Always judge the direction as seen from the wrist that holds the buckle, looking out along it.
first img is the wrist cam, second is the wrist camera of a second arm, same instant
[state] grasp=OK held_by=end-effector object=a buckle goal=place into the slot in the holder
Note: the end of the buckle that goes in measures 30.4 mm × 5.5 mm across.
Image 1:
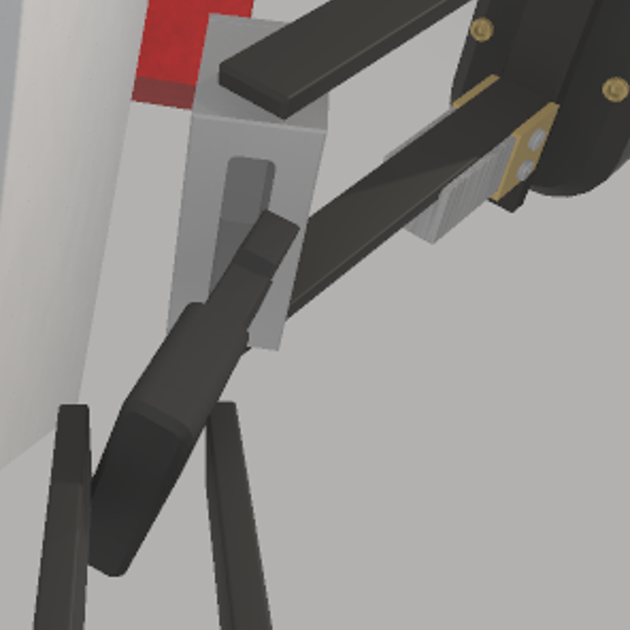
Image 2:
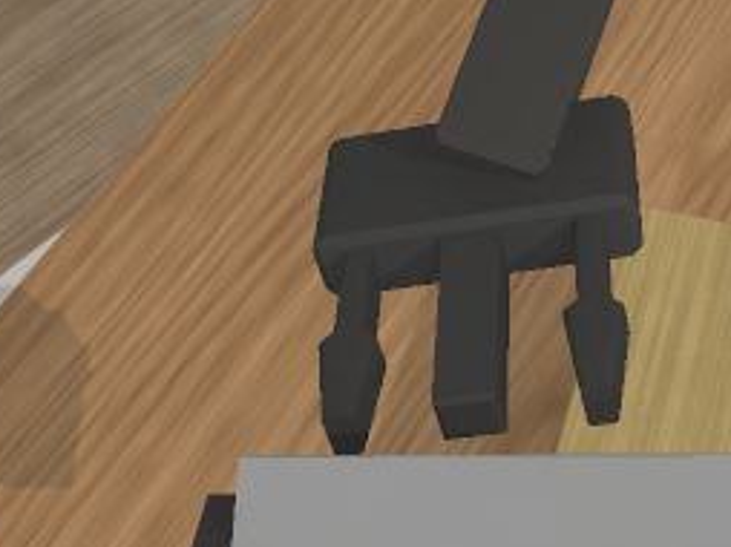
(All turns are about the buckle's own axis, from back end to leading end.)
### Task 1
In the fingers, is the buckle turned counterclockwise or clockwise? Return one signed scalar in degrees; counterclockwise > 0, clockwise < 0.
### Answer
-16.9
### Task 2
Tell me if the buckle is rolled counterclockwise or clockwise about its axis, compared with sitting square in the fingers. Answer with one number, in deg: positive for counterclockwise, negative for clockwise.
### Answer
-16.9
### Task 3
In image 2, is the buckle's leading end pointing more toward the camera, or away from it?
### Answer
toward
